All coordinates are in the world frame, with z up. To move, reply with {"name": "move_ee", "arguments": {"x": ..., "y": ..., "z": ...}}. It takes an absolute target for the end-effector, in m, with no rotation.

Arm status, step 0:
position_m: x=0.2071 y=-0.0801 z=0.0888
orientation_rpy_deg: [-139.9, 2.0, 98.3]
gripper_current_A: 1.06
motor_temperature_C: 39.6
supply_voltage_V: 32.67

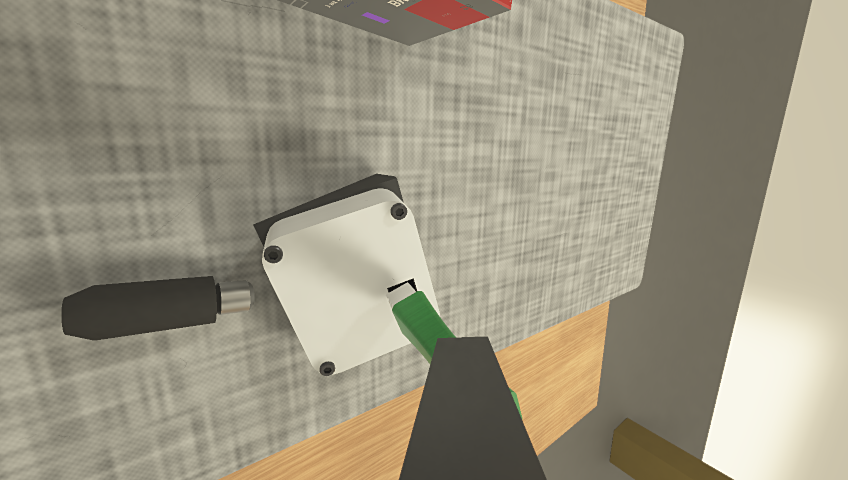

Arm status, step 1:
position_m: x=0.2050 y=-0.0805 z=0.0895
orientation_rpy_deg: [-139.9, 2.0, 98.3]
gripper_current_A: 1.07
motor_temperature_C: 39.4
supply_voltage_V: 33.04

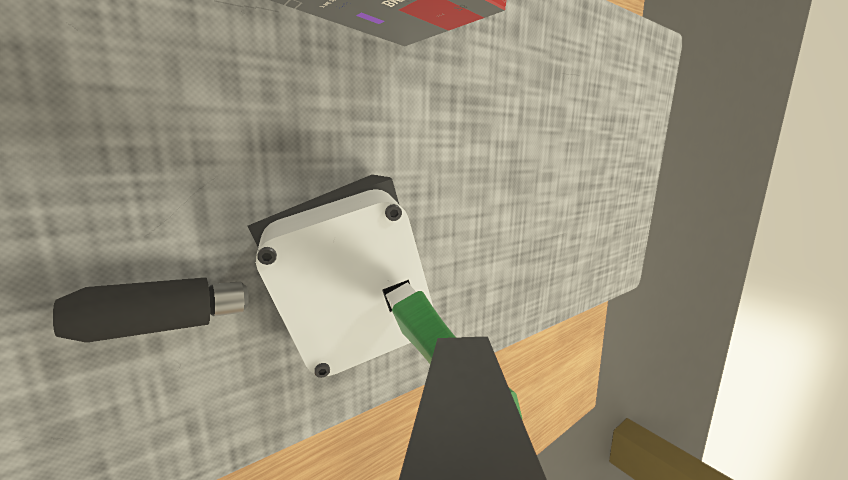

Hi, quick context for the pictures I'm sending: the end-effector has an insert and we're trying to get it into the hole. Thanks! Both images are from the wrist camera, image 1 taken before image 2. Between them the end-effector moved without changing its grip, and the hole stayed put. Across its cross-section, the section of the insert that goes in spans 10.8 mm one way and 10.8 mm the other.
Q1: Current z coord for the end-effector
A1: 0.0895 m
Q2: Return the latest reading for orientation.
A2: [-139.9, 2.0, 98.3]
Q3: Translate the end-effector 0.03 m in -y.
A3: {"name": "move_ee", "arguments": {"x": 0.2050, "y": -0.1105, "z": 0.0895}}
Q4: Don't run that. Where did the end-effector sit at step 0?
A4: x=0.2071 y=-0.0801 z=0.0888
